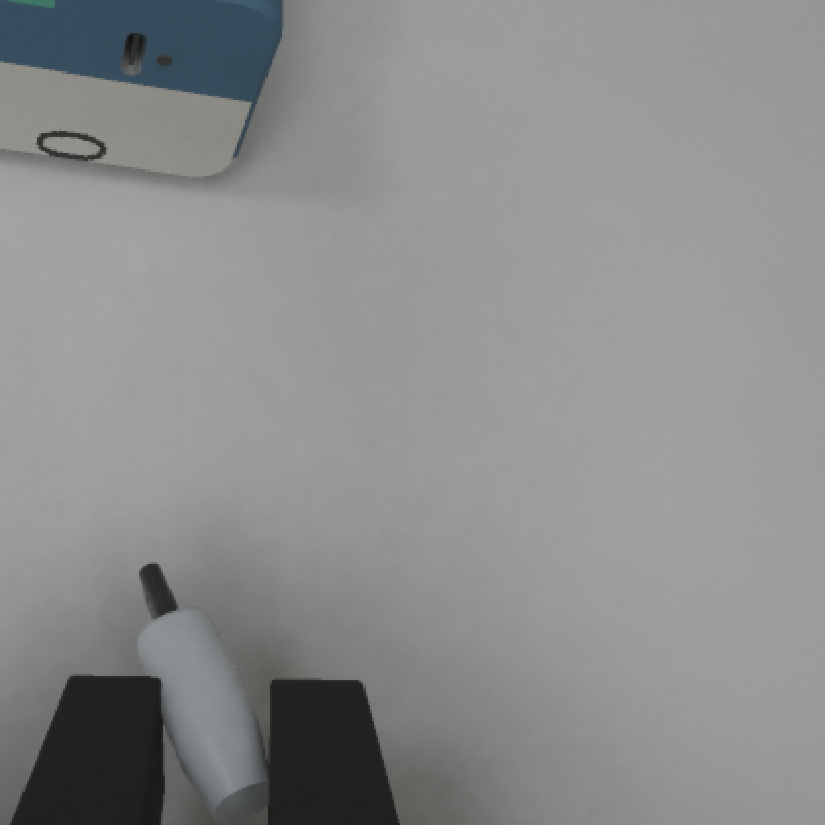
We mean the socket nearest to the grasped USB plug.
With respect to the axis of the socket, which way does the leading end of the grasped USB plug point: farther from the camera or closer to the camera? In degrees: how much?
Farther, 21°
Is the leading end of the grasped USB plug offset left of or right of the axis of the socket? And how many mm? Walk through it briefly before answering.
Leading end at (152, 582), socket at (133, 54)
Gap along the axis ≈ 70.6 mm
Pushed straight in, it lands at (183, 69)
Its miss has a component of 50.6 px right
Scale that way ≈ 7.44 px/mm
Offset = 50.6 / 7.44 = 6.8 mm
Final answer: Right, 6.8 mm
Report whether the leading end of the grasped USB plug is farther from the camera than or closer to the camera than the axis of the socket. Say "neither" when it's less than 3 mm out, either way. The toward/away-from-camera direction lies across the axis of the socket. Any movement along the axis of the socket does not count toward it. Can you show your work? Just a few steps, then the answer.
Leading end at (152, 582), socket at (133, 54)
Gap along the axis ≈ 70.6 mm
Pushed straight in, it lands at (183, 69)
Its miss has a component of 9.9 px farther from the camera
Scale that way ≈ 4.87 px/mm
Offset = 9.9 / 4.87 = 2.0 mm
Final answer: neither
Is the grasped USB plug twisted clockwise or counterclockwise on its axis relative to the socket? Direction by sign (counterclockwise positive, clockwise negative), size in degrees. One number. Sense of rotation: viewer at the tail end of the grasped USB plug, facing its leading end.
13
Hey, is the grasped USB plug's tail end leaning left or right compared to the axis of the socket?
Right
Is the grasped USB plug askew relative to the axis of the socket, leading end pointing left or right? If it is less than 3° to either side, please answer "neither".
Left
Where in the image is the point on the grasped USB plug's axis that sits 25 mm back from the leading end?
(240, 793)
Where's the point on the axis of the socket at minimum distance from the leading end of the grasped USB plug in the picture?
(89, 574)
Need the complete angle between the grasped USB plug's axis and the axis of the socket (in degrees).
30°
